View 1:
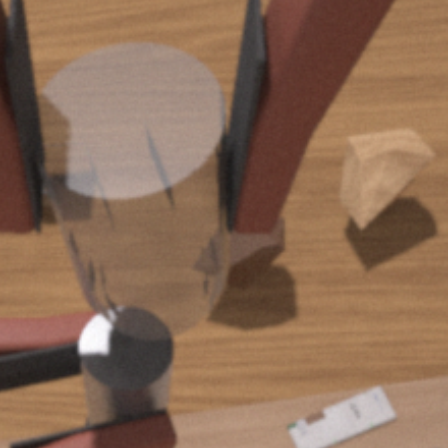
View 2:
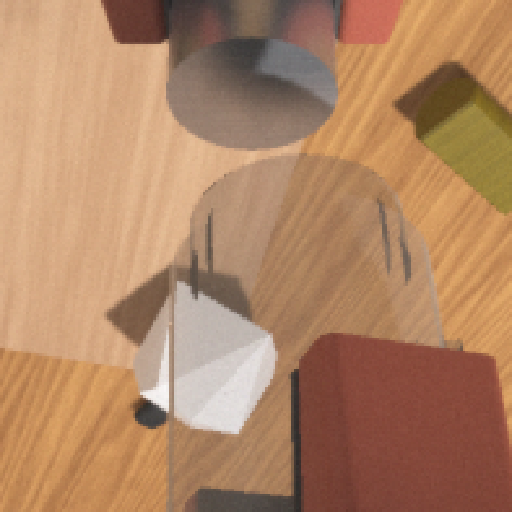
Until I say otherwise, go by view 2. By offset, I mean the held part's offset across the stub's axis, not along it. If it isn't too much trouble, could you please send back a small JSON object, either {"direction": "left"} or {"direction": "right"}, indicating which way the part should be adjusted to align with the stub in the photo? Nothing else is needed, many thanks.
{"direction": "left"}

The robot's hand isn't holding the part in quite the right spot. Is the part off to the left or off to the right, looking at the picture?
It's off to the right.

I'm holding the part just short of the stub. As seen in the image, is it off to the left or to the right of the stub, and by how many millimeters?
To the right, 5.4 mm

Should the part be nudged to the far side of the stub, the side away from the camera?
No

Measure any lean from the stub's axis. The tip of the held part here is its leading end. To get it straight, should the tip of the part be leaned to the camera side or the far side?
Lean it 7° to the camera side.

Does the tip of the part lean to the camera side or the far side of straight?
It leans to the far side, by 7°.

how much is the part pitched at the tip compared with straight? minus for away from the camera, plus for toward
-7°

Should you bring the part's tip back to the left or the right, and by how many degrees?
The right, 2°

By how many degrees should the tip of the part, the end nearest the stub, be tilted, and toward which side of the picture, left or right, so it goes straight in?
2° to the right
